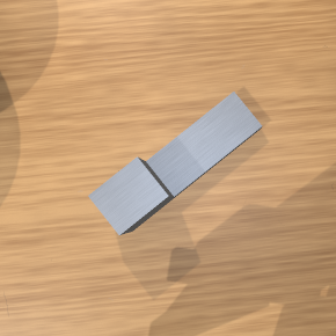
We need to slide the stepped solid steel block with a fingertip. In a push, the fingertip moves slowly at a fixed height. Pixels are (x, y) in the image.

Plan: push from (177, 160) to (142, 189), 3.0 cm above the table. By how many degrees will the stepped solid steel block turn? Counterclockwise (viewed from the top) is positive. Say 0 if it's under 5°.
0

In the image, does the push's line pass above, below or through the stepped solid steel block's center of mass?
Through it

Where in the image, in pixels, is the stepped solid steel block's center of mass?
(159, 178)

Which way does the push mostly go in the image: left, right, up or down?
left
